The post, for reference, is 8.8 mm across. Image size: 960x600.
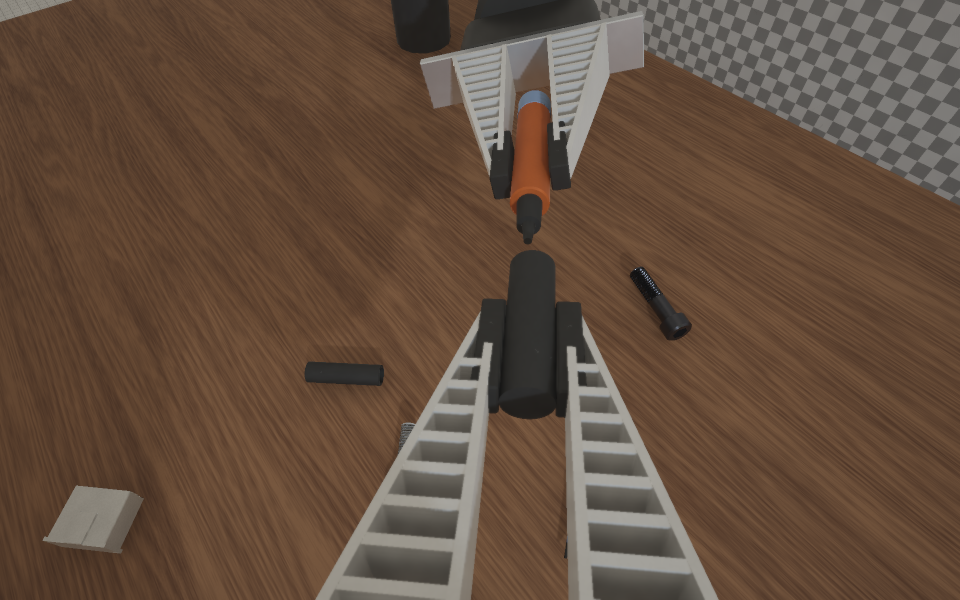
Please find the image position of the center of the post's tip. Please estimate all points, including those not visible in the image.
[527, 241]

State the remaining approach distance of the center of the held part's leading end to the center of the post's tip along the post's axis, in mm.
12 mm

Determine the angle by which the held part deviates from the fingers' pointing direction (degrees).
5 deg

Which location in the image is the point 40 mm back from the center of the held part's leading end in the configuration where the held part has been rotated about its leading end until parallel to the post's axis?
[528, 377]

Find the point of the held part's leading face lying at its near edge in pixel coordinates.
[533, 249]

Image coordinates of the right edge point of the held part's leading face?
[555, 267]

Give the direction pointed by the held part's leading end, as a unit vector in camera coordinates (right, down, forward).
[0.10, -0.71, 0.69]

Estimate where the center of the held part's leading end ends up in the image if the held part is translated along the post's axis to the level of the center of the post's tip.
[533, 240]

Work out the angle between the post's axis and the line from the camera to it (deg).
40 deg

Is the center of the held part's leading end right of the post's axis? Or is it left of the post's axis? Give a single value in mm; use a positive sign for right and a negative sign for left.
2

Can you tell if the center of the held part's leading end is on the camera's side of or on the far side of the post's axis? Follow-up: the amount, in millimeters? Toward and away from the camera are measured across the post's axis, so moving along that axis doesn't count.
Camera's side, 1 mm
